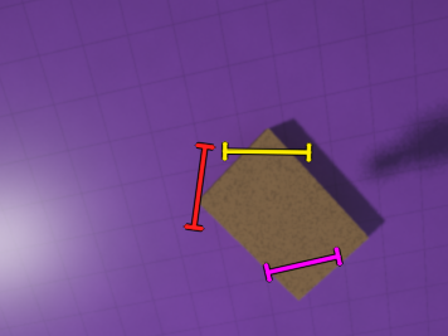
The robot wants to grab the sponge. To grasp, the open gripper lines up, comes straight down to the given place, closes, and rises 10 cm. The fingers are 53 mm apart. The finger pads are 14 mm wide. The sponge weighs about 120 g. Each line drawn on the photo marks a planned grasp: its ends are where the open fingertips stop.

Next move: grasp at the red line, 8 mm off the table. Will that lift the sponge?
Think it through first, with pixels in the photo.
Open fingertips: [193, 227] and [205, 146]
Way in: clear.
The fingers overlap it by 18 mm from their tips.
They meet a corner or a slope.
That's too steep for friction to hold.
Answer: No.
